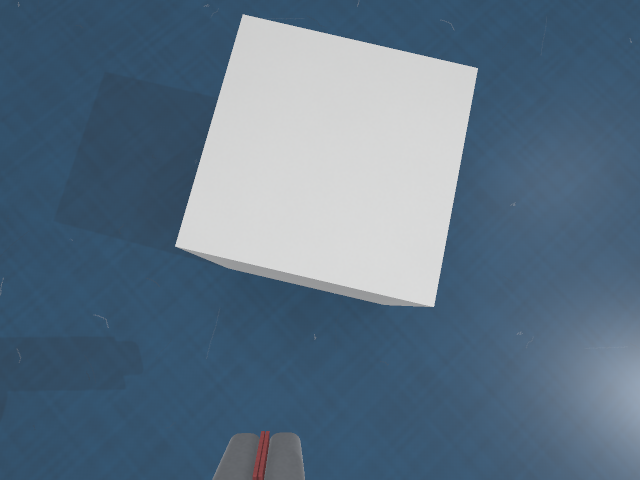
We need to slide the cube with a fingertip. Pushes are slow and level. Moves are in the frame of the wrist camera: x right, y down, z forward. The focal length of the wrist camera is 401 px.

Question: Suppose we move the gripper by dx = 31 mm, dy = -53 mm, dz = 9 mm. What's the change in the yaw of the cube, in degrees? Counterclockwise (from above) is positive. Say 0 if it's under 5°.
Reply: 25
